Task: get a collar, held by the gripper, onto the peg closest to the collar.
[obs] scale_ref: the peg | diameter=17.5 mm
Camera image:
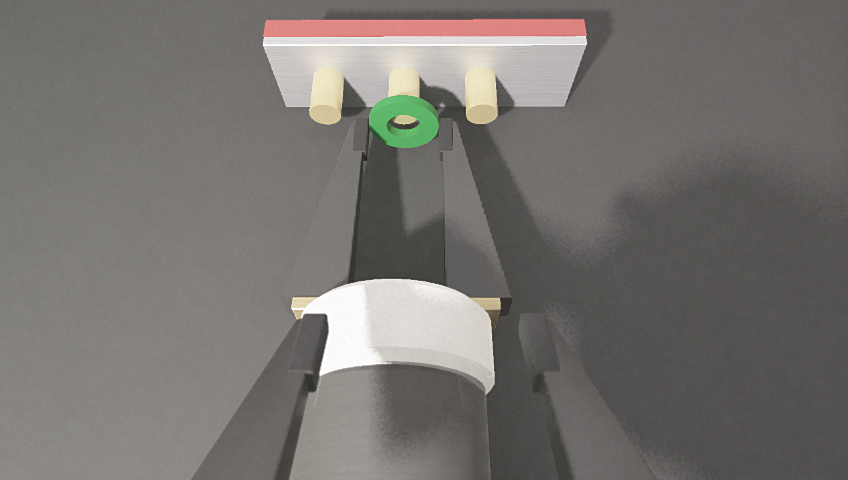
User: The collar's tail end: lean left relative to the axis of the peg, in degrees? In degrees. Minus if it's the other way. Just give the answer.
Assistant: 0.7

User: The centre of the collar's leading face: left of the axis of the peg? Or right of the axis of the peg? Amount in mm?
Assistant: 0.4 mm right

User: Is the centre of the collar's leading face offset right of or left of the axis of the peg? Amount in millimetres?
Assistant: 0.4 mm right

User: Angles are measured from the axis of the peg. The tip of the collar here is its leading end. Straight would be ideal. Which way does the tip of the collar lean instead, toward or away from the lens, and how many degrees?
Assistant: Away from the lens, 3.0°
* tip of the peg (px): (403, 114)
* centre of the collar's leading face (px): (404, 118)
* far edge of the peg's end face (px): (403, 124)
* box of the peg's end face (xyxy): [387, 104, 419, 124]
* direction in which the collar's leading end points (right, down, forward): [0.01, -0.89, 0.46]
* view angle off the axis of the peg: 52.3°
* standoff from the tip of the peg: 2.7 mm
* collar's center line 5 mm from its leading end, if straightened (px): (403, 126)
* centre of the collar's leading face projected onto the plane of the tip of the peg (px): (404, 114)
